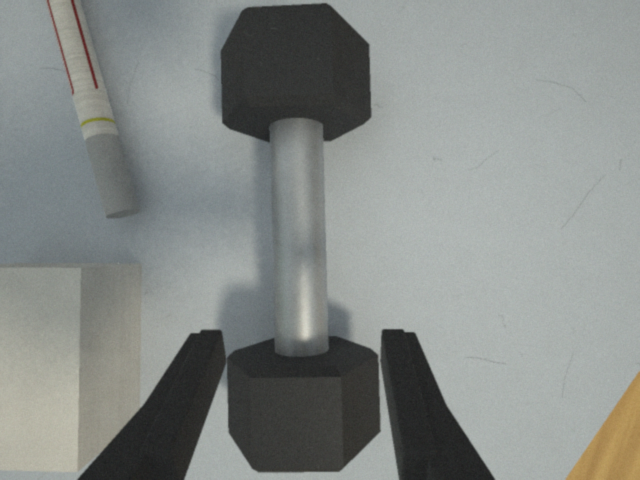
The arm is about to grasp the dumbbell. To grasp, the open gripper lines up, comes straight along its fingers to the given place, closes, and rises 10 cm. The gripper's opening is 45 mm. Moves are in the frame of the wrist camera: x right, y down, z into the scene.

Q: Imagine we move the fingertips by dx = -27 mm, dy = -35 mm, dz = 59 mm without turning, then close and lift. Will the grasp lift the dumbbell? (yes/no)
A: no

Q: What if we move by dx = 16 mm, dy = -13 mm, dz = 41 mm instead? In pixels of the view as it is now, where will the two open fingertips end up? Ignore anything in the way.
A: (290, 285) and (405, 284)

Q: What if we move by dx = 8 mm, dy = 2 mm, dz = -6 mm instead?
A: (250, 359) and (415, 359)

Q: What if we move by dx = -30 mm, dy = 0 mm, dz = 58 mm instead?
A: (188, 310) and (290, 309)

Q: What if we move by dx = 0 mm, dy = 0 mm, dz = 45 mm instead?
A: (251, 316) and (363, 315)

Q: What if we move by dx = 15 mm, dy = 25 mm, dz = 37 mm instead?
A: (287, 384) and (405, 384)

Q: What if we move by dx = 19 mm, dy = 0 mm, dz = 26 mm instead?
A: (295, 326) and (423, 325)

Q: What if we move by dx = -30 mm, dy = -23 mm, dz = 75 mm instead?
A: (199, 256) and (292, 255)

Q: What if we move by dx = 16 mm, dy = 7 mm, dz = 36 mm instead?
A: (290, 338) and (409, 338)
